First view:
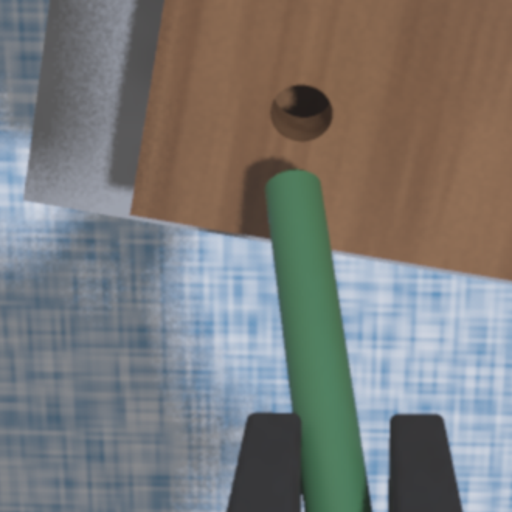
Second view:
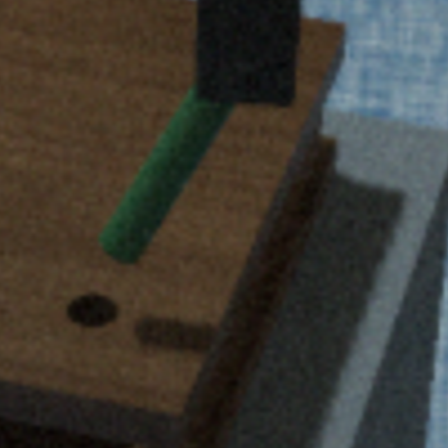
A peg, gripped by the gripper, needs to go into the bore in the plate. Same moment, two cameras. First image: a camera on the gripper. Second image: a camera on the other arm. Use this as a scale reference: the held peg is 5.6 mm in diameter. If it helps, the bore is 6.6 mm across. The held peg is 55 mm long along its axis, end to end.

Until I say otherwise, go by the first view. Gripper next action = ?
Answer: Tilt the peg's rear end 11° left and 26° closer to the camera, pivoting on its tip. Move the peg 2.9 mm closer to the camera. Then guide it straight in.

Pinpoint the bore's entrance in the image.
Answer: (301, 113)

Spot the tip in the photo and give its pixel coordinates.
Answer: (292, 181)

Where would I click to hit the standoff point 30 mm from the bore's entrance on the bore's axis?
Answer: (289, 266)

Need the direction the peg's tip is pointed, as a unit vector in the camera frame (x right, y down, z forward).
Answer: [-0.14, -0.70, 0.69]

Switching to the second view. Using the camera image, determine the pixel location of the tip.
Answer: (116, 252)

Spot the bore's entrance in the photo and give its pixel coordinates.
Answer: (92, 310)

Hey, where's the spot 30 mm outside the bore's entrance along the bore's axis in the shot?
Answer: (95, 105)

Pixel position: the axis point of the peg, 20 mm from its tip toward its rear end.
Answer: (198, 121)

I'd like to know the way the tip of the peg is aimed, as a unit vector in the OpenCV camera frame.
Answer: [-0.47, 0.75, 0.46]

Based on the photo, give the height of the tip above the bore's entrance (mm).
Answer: 9.5 mm

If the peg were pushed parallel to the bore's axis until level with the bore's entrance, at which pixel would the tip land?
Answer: (115, 315)

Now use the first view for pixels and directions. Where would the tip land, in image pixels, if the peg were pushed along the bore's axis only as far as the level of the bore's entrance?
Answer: (295, 138)
